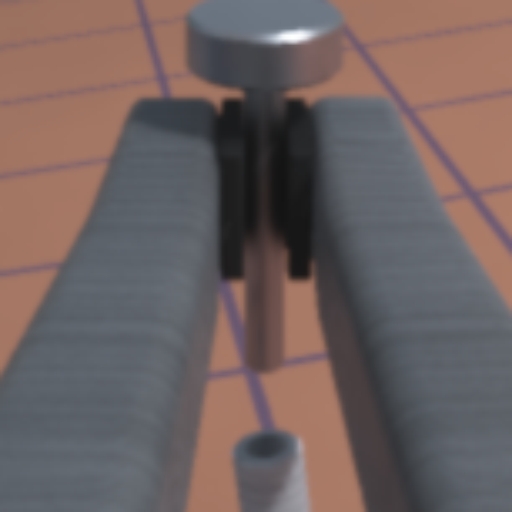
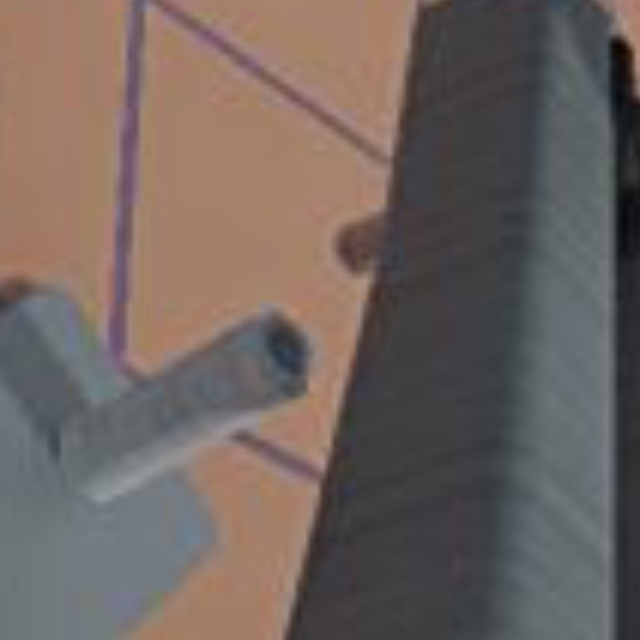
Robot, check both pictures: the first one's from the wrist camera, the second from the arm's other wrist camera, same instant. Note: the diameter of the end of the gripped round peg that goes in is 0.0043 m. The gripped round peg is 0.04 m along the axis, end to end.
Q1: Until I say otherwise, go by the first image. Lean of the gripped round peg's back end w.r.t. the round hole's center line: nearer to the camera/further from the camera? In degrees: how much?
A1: 1° nearer
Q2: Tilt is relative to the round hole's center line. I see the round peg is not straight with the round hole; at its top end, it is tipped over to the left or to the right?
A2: It is tipped to the right.
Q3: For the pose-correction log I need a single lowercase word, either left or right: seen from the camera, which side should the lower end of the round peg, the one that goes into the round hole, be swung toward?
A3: right
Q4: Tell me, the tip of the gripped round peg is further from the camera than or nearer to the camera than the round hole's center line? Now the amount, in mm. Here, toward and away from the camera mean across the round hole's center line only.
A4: 7.9 mm further
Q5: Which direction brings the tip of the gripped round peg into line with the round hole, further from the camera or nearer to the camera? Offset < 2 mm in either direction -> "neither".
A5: Nearer
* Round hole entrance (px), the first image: x=266, y=446
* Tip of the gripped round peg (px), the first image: x=263, y=367
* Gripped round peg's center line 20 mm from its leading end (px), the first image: x=264, y=200
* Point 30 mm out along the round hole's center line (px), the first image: x=231, y=188
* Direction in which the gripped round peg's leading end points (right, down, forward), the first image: [0.00, 0.96, 0.28]
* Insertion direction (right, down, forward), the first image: [0.12, 0.96, 0.27]
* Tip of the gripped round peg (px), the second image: x=345, y=254
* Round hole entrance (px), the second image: x=286, y=350
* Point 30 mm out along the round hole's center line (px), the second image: x=582, y=186
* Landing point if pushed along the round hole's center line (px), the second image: x=299, y=281
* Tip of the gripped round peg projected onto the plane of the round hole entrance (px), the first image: x=269, y=407
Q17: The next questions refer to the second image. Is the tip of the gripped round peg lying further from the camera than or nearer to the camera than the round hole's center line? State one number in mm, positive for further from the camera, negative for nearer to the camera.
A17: 6.6
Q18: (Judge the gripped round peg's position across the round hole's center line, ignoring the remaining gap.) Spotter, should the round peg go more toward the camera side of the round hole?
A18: Yes
